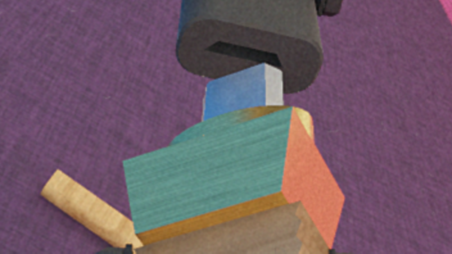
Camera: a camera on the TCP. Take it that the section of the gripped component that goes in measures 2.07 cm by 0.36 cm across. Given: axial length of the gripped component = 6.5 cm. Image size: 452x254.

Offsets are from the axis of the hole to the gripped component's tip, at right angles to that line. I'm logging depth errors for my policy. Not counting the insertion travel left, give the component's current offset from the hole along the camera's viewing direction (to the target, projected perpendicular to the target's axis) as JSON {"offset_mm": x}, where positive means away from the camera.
{"offset_mm": -3}
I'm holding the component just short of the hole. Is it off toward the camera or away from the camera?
It's off toward the camera.
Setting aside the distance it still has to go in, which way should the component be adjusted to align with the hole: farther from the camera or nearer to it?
Farther
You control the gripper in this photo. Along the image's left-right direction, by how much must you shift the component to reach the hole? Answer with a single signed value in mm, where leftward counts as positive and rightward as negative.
-2 mm
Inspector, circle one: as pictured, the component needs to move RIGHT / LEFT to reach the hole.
Right
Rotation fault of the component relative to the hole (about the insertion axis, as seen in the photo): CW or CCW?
CCW
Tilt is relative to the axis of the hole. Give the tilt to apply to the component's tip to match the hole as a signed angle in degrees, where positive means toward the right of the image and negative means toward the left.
-2°
